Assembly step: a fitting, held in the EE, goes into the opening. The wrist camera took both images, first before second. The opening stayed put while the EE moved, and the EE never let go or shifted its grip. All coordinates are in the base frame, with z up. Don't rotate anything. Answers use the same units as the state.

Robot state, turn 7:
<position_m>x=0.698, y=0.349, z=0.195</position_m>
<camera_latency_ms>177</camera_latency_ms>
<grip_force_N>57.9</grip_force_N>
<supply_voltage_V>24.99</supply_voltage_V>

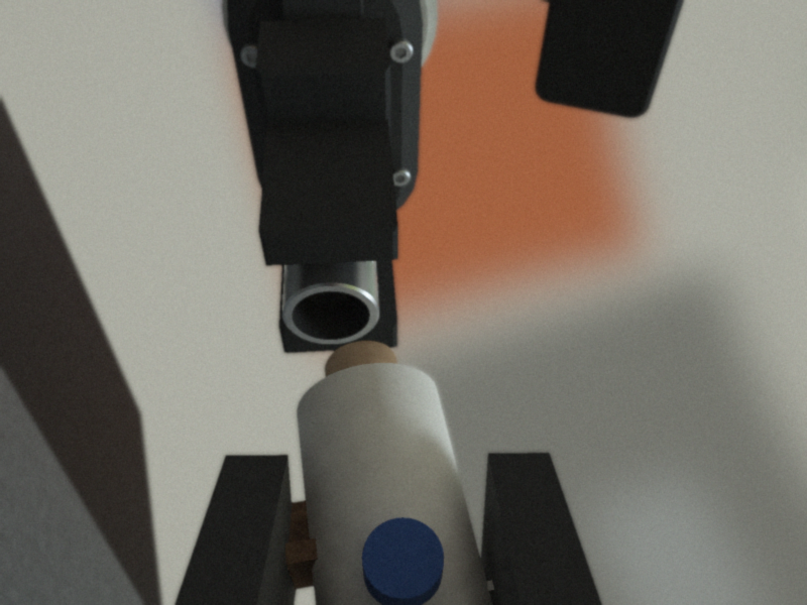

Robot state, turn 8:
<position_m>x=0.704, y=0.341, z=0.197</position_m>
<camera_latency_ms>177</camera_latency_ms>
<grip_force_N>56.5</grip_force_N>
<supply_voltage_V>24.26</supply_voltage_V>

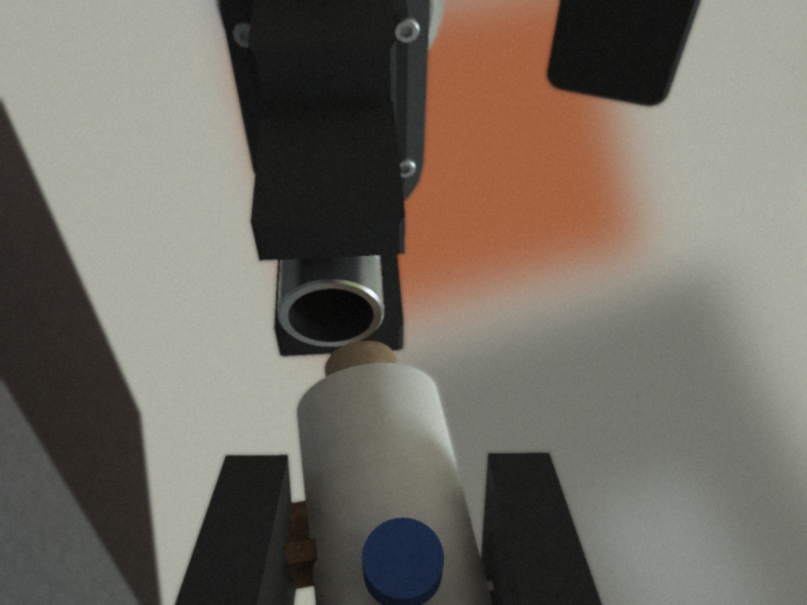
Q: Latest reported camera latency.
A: 177 ms
